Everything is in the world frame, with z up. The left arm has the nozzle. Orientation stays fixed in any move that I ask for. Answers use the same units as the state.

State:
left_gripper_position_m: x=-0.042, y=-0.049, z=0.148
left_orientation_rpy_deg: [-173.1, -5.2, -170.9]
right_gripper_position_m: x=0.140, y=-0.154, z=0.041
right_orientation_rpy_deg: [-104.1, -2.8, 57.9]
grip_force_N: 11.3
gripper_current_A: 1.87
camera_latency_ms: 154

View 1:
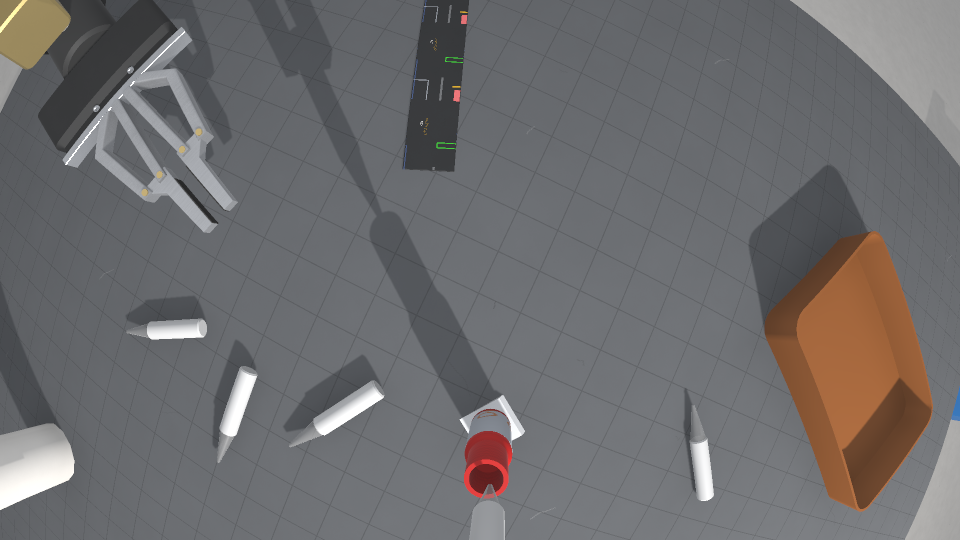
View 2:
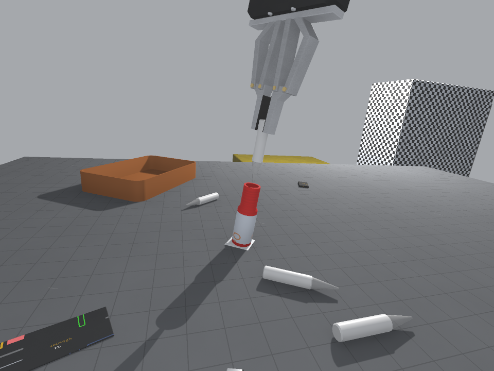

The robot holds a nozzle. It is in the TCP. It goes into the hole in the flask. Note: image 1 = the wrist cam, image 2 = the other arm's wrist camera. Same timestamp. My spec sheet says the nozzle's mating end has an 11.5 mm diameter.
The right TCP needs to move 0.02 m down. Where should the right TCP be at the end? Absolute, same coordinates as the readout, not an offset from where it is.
x=0.140, y=-0.154, z=0.021
